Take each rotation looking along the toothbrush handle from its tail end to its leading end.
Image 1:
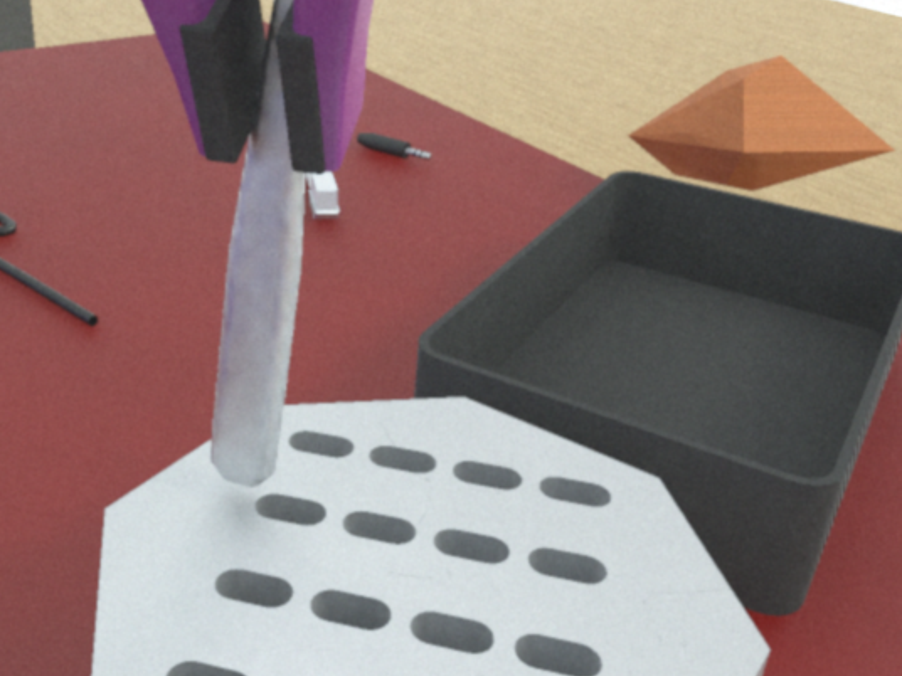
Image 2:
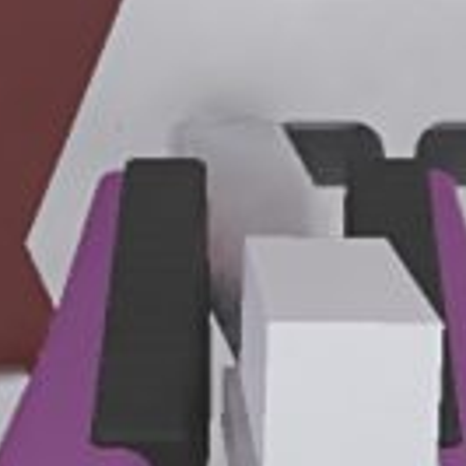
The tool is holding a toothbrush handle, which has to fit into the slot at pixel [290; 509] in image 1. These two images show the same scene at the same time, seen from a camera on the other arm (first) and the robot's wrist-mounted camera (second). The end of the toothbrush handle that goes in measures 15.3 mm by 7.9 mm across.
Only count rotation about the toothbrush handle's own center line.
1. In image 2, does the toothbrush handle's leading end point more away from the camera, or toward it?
Away

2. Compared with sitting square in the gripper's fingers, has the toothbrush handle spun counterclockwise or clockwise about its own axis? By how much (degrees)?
Clockwise, 2°

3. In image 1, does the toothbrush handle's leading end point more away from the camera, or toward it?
Away
